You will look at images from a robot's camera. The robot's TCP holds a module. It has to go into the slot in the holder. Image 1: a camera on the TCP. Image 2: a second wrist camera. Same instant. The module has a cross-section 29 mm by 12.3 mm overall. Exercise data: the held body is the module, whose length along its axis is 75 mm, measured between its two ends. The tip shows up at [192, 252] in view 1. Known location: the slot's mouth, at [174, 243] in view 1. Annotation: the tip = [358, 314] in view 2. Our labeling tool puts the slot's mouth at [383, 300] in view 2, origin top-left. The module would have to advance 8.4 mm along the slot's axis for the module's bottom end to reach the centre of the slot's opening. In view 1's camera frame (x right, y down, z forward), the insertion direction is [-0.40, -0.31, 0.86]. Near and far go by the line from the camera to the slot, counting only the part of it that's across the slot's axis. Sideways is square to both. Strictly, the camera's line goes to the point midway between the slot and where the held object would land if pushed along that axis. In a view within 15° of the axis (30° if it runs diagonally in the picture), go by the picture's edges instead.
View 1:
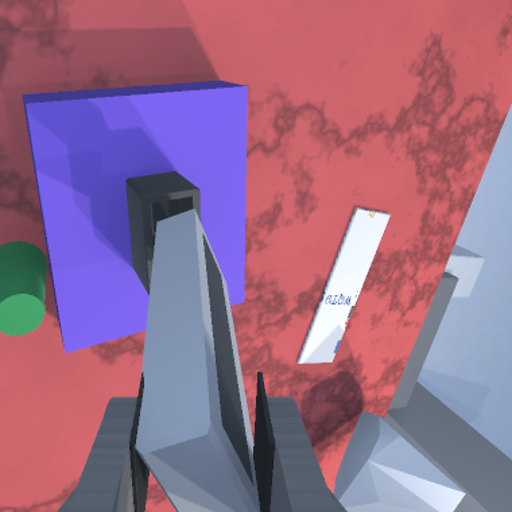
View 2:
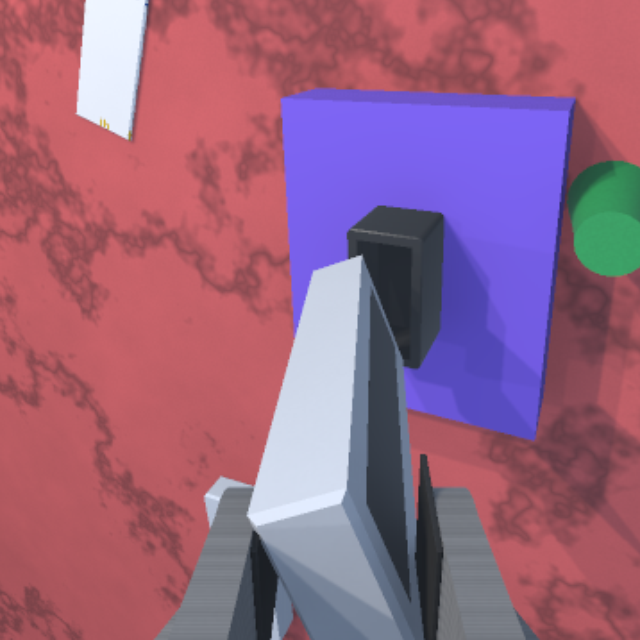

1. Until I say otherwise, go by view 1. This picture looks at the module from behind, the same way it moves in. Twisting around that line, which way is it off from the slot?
Counterclockwise.
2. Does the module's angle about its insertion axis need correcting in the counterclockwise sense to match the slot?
No.
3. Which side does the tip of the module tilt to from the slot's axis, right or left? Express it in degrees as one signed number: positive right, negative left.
19
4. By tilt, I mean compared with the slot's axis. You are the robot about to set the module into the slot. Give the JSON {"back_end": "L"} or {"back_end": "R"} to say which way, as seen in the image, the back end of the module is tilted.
{"back_end": "L"}
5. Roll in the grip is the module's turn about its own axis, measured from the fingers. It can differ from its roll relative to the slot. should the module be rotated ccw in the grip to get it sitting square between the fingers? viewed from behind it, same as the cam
no
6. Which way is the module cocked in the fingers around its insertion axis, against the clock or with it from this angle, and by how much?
Against the clock, 21°
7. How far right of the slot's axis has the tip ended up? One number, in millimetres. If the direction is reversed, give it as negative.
3
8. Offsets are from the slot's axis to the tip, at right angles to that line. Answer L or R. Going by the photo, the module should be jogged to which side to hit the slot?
L
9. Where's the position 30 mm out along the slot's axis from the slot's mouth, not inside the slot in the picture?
[212, 289]
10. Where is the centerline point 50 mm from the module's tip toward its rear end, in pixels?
[199, 374]
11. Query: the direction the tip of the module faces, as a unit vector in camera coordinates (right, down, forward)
[-0.05, -0.39, 0.92]
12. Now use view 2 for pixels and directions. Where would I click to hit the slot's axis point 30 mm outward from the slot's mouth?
[333, 364]
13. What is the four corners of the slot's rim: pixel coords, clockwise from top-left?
[356, 239], [411, 247], [409, 360], [358, 348]
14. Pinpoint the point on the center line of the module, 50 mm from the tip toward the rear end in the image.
[350, 456]
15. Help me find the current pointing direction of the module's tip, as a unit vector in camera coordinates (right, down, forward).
[0.05, -0.28, 0.96]
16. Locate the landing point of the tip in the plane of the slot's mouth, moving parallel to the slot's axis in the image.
[371, 299]
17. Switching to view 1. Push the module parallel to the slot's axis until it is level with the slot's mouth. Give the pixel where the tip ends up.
[183, 241]
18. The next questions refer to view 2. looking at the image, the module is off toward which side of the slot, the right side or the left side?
the left side
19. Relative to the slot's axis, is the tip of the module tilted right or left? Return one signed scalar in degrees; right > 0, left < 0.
-16
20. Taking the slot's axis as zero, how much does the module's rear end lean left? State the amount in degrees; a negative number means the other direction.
-16
